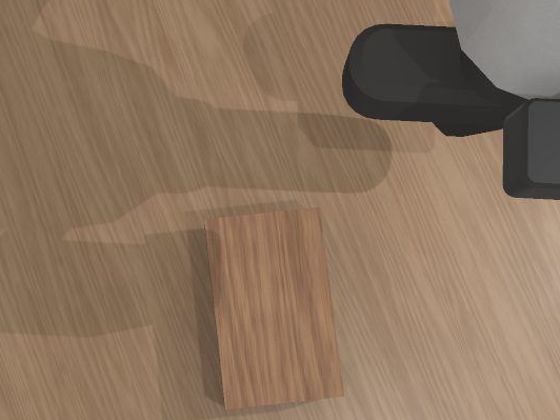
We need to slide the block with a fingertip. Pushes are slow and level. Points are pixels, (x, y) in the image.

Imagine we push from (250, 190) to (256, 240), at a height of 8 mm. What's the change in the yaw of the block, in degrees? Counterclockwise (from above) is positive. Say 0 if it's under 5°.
0
